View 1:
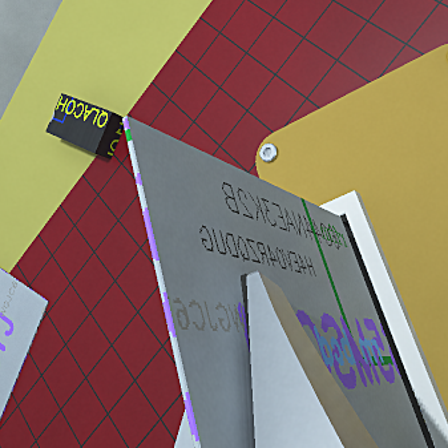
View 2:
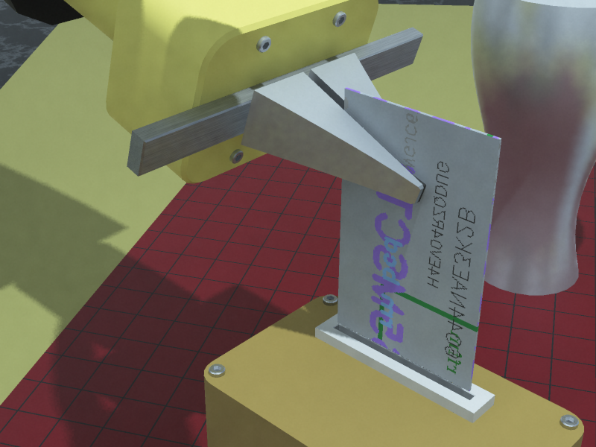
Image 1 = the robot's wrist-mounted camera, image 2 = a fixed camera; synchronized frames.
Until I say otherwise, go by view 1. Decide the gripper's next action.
It's lined up and straight, so slide it straight in.
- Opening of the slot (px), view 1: [381, 324]
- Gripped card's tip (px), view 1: [379, 323]
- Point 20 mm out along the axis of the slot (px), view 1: [351, 321]
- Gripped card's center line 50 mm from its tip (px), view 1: [287, 313]
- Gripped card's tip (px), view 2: [400, 355]
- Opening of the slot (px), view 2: [400, 359]
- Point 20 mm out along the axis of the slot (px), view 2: [404, 309]
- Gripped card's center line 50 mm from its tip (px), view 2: [410, 222]
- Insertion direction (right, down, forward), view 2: [-0.01, 0.87, 0.49]
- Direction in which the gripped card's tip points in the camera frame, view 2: [-0.01, 0.87, 0.49]
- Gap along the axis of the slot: 2.0 mm
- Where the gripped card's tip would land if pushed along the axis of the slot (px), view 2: [400, 359]
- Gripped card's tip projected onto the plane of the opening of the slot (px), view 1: [381, 323]
